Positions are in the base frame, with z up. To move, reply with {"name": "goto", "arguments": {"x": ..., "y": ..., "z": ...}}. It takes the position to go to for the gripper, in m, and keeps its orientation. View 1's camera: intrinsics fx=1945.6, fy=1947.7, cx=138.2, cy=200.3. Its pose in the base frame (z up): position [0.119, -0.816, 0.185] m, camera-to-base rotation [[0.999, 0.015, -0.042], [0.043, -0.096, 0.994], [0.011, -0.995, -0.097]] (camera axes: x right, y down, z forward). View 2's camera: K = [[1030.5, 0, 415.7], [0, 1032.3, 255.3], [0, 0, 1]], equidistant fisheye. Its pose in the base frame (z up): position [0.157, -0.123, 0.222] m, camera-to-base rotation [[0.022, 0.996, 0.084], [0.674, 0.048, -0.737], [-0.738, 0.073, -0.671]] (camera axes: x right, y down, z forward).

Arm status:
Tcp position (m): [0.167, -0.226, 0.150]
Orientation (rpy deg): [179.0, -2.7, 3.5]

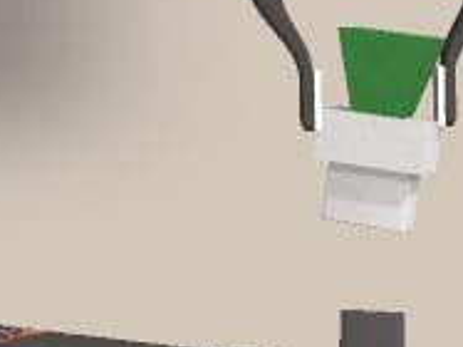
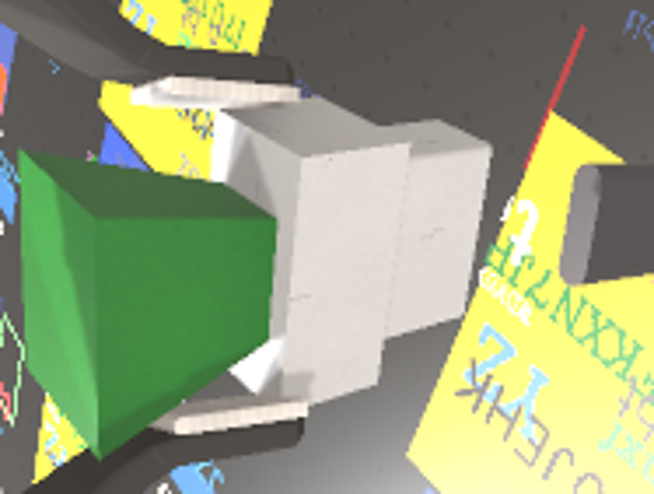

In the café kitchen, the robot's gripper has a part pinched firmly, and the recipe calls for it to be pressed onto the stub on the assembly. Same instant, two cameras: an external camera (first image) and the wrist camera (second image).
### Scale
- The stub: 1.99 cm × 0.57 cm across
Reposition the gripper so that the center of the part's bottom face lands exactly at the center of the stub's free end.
{"name": "goto", "arguments": {"x": 0.169, "y": -0.225, "z": 0.123}}
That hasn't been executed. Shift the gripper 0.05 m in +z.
{"name": "goto", "arguments": {"x": 0.167, "y": -0.226, "z": 0.200}}
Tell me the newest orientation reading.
[179.0, -2.7, 3.5]
